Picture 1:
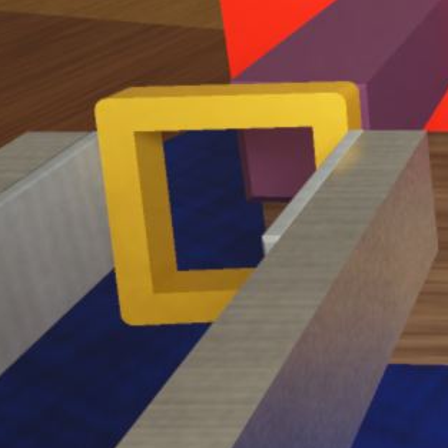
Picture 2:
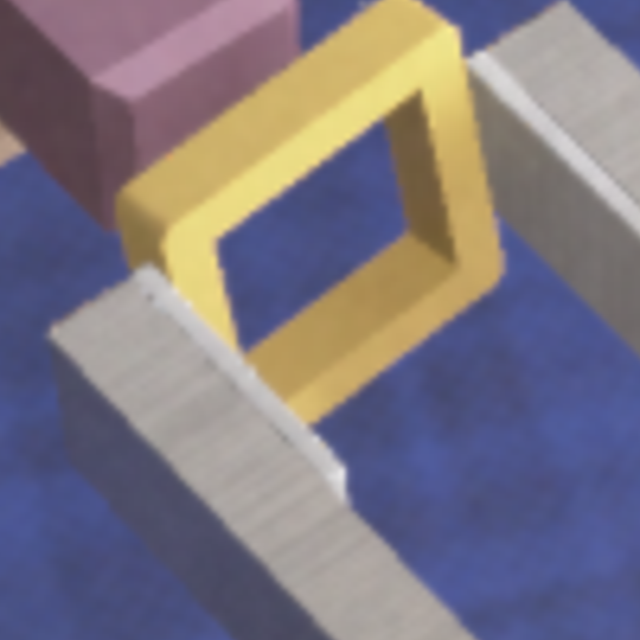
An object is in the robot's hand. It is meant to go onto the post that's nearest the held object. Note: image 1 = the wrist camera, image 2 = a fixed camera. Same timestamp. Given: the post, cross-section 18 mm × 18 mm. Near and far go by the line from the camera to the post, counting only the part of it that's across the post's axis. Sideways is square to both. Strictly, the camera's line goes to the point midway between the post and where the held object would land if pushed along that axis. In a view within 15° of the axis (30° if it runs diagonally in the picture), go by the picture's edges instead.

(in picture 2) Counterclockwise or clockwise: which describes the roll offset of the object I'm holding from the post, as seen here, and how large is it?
Counterclockwise, 1.7°.
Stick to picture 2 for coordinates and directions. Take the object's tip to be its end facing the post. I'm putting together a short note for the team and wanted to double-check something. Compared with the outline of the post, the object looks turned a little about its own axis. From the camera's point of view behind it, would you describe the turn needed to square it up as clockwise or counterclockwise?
Clockwise
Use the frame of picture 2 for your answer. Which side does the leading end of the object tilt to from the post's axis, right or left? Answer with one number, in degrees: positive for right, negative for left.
-7.0
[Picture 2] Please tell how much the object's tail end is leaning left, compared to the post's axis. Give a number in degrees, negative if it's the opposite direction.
-7.0
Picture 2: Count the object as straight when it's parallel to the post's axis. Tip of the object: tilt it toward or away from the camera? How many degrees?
Toward, 6.0°
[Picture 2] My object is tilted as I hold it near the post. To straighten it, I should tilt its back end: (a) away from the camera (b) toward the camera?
a
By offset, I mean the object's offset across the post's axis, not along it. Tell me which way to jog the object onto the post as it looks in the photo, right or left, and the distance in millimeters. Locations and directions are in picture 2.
Right, 2 millimeters
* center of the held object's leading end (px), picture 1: [252, 192]
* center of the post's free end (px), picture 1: [298, 150]
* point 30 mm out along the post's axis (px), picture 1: [176, 286]
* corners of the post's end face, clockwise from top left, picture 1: [239, 101], [346, 103], [356, 198], [252, 196]
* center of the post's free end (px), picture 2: [215, 113]
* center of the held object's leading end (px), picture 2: [286, 217]
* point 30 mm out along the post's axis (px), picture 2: [470, 374]
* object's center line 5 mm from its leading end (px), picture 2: [332, 251]
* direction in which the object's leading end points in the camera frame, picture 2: [-0.70, -0.46, 0.55]
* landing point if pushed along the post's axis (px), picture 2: [199, 127]
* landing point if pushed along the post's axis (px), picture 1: [288, 153]
